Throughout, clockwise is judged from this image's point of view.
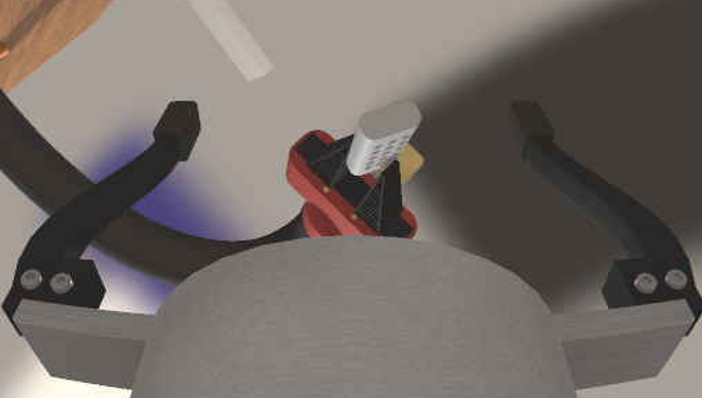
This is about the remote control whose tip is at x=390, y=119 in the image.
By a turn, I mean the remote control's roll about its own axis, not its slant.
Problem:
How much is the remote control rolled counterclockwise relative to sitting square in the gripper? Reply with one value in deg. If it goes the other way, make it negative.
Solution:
-24.4

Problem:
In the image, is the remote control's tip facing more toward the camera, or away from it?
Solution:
toward

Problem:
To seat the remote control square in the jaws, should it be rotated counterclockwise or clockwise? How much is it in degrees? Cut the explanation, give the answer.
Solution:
24.4° counterclockwise
